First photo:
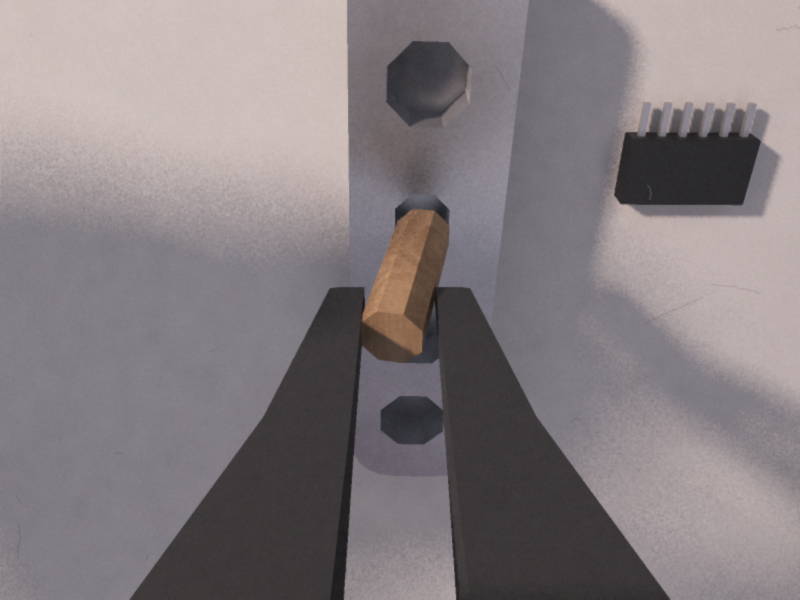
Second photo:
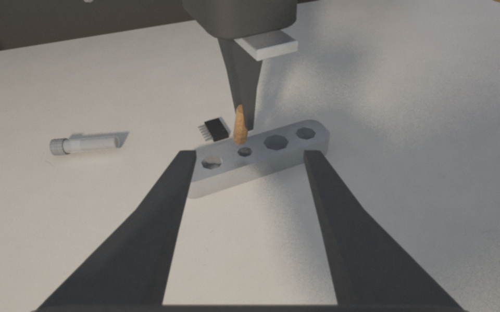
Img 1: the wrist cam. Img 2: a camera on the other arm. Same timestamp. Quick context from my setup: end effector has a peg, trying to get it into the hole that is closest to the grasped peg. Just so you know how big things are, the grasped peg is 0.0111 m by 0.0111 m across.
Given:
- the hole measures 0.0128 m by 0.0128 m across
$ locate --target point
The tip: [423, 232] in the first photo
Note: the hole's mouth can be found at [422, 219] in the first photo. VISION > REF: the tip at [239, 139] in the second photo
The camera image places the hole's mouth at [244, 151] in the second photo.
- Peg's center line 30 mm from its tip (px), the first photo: [396, 320]
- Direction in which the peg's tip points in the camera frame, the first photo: [0.19, -0.60, 0.78]
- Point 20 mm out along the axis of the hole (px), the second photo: [243, 134]
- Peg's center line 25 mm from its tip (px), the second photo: [242, 118]
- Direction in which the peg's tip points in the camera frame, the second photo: [-0.13, 0.65, 0.75]
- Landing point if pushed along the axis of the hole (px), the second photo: [240, 153]
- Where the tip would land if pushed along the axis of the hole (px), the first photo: [421, 203]
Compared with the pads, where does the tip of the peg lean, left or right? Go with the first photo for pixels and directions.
Right
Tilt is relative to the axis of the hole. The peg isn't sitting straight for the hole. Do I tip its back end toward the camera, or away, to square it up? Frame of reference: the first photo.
Toward
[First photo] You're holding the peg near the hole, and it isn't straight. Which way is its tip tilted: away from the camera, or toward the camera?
toward
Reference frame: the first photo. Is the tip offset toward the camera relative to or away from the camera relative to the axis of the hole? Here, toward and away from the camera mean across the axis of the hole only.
Toward
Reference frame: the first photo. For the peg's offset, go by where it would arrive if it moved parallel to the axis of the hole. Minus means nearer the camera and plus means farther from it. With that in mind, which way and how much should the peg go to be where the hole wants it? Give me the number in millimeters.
+4 mm
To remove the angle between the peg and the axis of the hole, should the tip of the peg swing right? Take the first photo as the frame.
No
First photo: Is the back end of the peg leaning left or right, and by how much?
Left, 11°
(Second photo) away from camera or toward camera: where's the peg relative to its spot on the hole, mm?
toward camera, 2 mm
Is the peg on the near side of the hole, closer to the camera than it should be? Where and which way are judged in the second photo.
Yes
